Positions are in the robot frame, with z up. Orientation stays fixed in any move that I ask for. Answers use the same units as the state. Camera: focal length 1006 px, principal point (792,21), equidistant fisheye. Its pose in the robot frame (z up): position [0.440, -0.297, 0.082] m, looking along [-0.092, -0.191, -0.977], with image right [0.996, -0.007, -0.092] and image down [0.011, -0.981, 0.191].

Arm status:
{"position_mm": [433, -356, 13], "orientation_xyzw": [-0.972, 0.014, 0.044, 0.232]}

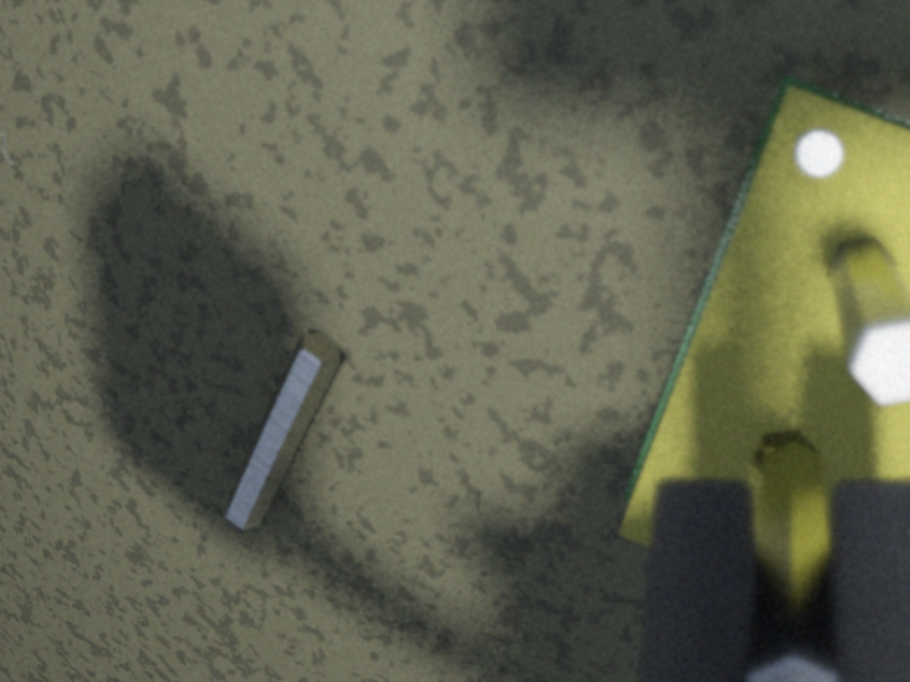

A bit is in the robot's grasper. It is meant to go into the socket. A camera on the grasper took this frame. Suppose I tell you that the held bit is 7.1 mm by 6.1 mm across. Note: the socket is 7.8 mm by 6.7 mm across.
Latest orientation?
[-0.972, 0.014, 0.044, 0.232]

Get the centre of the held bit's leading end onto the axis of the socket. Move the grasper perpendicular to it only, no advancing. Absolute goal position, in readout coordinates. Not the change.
[432, -356, 13]

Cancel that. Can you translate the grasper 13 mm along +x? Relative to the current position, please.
[13, 0, 0]
